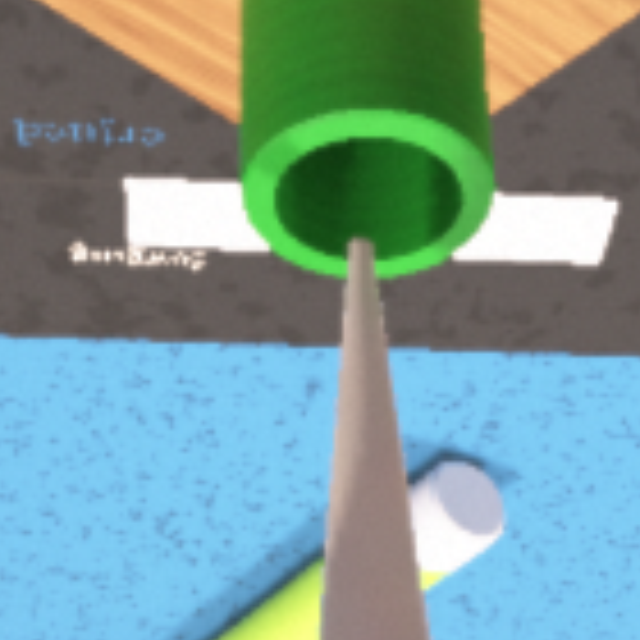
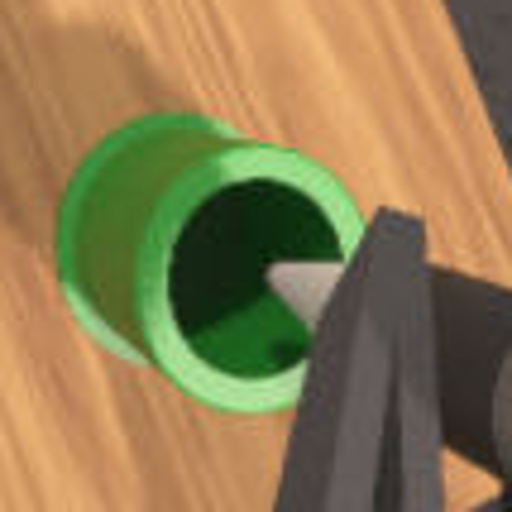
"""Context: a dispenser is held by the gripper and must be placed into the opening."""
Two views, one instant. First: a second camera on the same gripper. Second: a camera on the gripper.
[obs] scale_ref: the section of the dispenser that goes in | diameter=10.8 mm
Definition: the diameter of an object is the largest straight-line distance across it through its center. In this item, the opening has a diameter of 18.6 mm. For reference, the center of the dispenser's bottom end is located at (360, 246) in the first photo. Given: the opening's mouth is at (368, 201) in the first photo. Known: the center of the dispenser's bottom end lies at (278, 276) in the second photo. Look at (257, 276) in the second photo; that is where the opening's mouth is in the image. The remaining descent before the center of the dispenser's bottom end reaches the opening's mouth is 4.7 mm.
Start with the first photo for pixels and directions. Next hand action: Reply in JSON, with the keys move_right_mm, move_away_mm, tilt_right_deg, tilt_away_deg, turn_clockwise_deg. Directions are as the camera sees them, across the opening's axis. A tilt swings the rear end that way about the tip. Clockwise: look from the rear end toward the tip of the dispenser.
{"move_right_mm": 0.9, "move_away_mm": -0.9, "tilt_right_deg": 0, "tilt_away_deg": 0, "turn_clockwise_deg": 0}

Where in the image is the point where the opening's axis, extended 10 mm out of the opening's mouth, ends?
(371, 284)

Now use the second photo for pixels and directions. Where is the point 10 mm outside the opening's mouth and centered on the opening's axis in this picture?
(279, 287)

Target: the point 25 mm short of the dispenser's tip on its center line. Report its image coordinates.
(341, 305)

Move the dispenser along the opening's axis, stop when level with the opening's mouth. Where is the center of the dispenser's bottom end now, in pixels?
(268, 271)

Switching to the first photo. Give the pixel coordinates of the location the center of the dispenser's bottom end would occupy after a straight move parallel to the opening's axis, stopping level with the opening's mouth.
(359, 207)

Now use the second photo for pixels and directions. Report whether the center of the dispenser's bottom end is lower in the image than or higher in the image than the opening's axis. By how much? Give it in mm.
0.5 mm higher
